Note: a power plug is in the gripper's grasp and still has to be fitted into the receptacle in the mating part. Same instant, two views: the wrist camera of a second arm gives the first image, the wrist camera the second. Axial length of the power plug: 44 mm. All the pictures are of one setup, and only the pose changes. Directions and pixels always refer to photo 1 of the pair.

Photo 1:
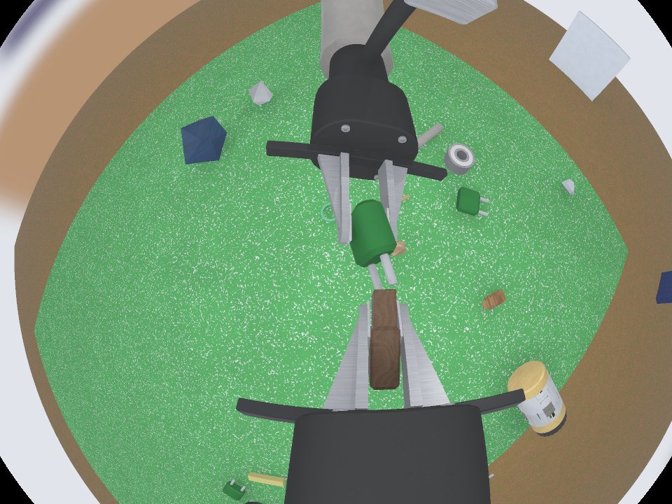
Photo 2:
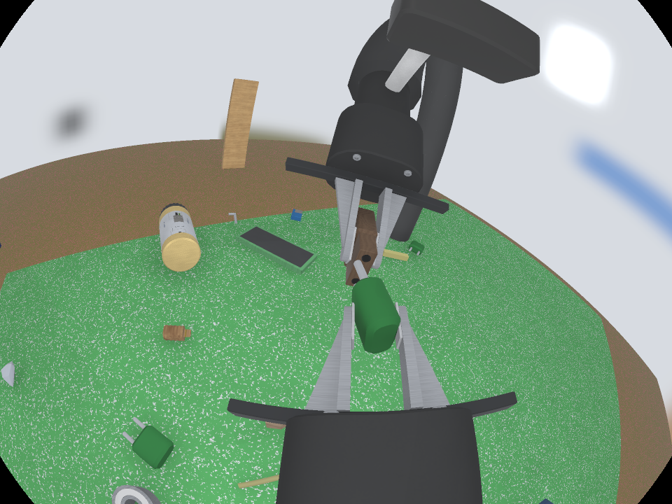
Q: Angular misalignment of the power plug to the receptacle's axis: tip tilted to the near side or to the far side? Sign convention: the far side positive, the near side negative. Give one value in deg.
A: +4
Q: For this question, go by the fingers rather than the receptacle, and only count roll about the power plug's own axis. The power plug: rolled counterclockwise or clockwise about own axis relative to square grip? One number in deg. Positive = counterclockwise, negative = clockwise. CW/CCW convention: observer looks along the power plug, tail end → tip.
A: 0
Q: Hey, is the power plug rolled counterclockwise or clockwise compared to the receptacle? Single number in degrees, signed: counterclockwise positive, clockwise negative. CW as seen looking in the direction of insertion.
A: +17
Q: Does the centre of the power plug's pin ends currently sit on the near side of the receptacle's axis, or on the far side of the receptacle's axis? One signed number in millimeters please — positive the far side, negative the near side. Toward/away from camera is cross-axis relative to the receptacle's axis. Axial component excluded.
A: +2
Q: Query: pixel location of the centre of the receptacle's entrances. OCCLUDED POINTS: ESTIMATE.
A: (382, 292)
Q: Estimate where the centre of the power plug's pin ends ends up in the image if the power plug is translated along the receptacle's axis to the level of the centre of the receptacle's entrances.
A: (386, 292)

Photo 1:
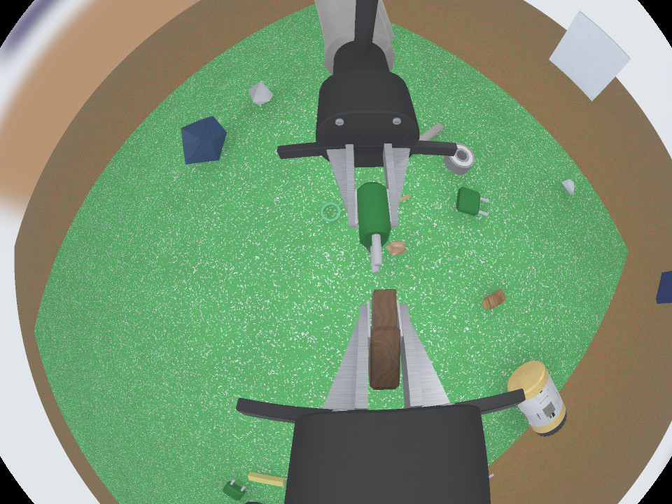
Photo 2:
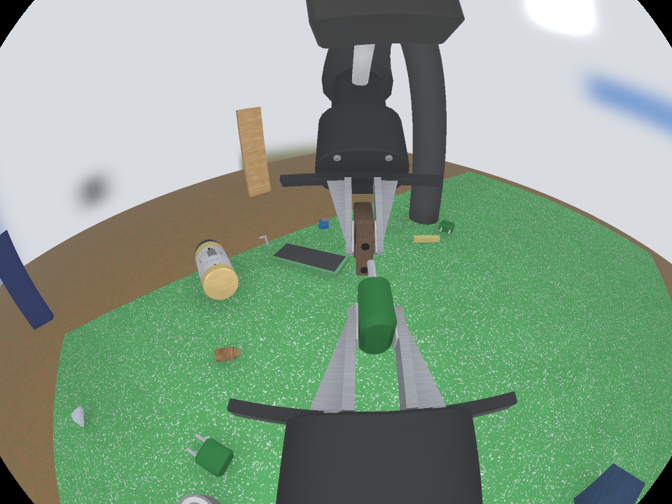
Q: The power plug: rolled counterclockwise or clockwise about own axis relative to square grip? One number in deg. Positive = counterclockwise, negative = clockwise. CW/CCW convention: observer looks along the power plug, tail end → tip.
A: 0
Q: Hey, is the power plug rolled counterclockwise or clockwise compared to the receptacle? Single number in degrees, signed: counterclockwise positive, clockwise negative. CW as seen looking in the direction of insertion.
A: 0
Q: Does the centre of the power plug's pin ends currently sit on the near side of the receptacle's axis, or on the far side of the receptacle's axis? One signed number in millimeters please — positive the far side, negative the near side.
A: +1
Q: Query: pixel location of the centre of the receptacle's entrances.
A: (382, 292)
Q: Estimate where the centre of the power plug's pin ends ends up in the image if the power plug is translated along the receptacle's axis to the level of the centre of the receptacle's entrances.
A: (377, 292)

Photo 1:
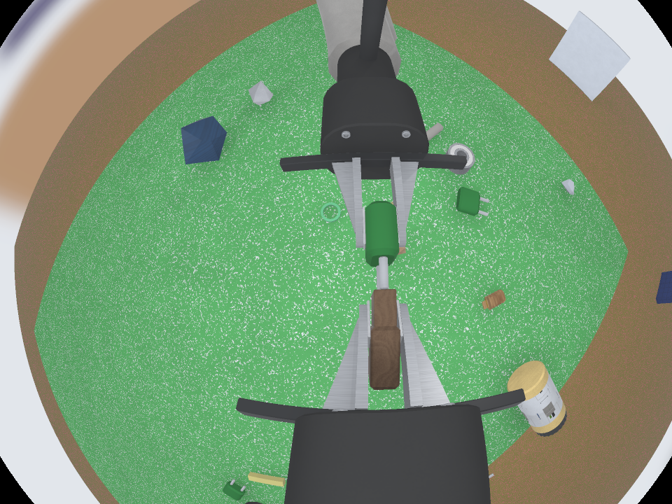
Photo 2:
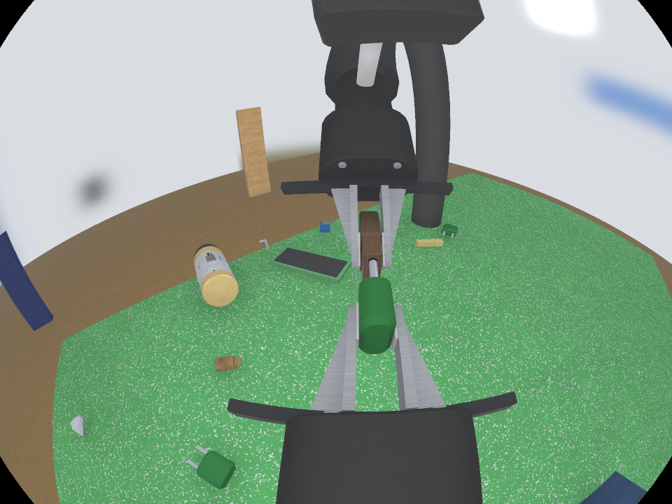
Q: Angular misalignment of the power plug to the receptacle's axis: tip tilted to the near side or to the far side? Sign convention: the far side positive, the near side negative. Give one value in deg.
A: 0
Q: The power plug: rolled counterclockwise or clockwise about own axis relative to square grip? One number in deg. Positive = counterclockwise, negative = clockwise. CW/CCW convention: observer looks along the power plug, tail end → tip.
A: 0
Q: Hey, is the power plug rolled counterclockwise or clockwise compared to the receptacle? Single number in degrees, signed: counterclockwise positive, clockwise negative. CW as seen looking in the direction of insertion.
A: 0
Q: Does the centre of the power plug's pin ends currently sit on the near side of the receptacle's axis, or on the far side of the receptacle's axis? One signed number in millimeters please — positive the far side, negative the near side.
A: 0
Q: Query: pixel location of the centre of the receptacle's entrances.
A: (382, 292)
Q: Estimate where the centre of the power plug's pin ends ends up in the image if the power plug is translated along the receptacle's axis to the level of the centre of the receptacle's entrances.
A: (382, 292)

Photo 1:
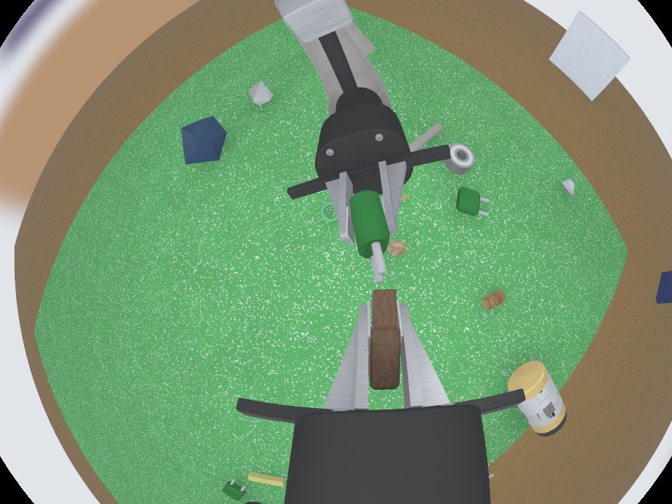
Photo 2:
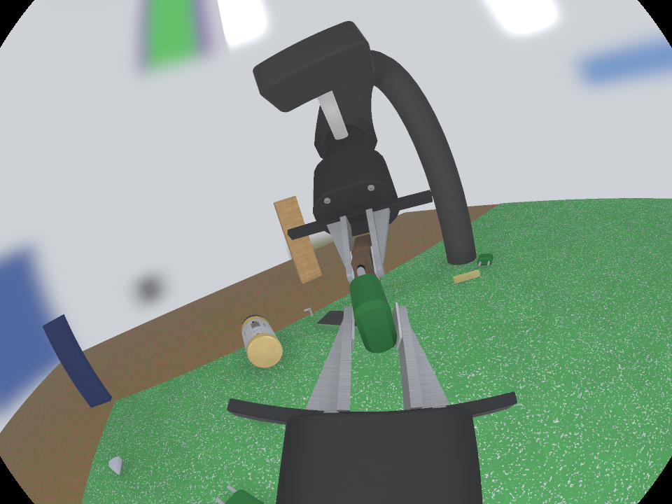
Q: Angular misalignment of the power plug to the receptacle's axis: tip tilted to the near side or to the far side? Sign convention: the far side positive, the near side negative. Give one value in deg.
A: -3
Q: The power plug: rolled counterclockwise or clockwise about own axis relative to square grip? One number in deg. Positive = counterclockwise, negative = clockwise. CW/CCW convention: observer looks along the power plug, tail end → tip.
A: +16
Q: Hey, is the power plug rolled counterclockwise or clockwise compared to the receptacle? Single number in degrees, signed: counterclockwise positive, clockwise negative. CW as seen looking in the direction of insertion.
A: -1
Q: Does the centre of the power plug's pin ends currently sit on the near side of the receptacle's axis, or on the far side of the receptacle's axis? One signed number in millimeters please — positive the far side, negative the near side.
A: -3
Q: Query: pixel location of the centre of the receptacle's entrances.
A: (382, 292)
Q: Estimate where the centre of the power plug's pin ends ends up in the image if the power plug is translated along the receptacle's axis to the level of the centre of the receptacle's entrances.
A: (381, 292)

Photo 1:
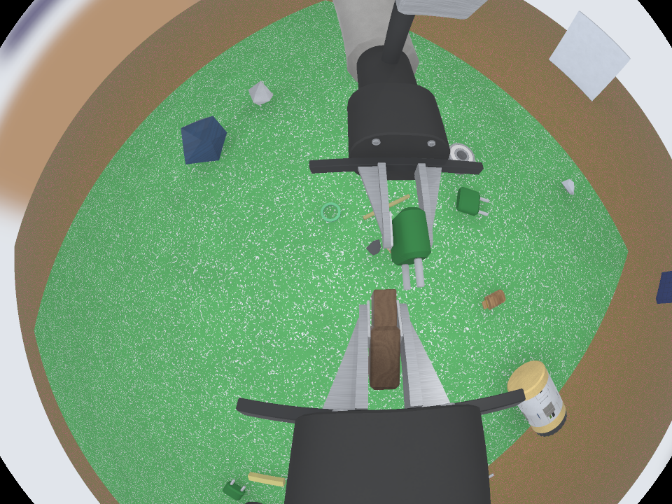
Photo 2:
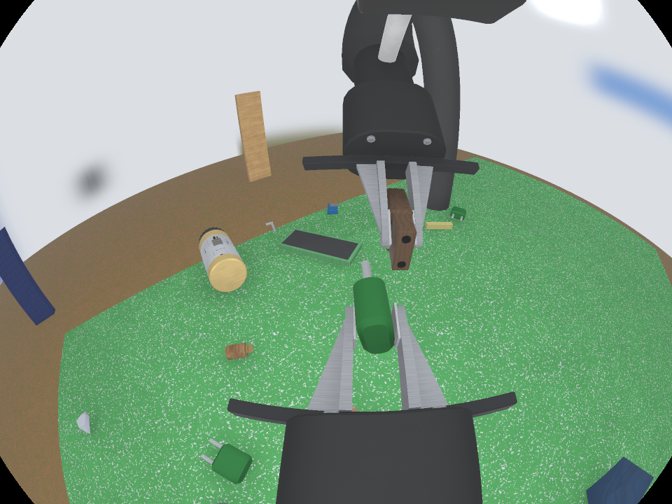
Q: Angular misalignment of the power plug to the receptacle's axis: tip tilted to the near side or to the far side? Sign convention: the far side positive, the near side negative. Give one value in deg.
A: +4
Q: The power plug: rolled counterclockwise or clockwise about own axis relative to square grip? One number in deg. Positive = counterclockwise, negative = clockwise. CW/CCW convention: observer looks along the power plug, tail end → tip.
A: +12
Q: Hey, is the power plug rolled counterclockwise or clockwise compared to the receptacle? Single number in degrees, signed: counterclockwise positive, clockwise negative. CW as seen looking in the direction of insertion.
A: +12
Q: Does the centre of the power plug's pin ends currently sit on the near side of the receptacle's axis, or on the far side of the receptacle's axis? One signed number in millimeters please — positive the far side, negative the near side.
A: +17
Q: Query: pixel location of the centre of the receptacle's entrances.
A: (382, 292)
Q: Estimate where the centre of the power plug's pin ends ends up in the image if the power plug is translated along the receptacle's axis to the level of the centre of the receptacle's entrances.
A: (413, 294)
